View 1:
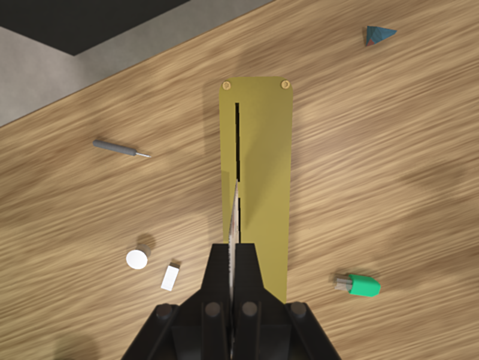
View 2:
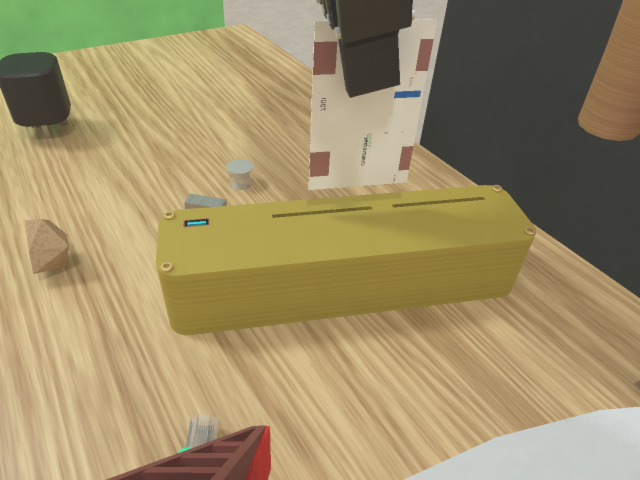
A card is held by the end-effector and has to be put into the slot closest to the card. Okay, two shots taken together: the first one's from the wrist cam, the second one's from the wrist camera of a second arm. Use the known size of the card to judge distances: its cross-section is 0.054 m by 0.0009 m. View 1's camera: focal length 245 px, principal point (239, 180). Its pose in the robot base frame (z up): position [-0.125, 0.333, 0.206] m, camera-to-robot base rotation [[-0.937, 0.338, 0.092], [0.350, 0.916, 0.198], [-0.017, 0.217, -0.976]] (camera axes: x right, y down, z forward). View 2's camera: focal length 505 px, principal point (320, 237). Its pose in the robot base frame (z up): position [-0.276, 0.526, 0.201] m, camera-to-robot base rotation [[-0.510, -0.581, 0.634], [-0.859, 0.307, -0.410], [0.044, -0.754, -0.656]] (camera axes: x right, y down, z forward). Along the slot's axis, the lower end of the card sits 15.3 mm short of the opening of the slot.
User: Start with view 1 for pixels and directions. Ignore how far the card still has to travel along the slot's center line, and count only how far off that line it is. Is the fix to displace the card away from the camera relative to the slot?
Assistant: Yes

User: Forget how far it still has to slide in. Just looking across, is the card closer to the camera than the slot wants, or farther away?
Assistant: closer
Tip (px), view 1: (237, 217)
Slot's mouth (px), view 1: (239, 232)
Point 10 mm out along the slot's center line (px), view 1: (238, 238)
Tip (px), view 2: (358, 186)
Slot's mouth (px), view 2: (323, 211)
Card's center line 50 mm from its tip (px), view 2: (368, 98)
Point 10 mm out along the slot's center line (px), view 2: (323, 197)
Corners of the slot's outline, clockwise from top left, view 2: (271, 214), (371, 206), (372, 209), (272, 217)
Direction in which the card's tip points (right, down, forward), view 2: [-0.04, 0.75, 0.66]
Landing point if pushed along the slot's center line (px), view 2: (355, 208)
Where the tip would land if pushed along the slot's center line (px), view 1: (238, 209)
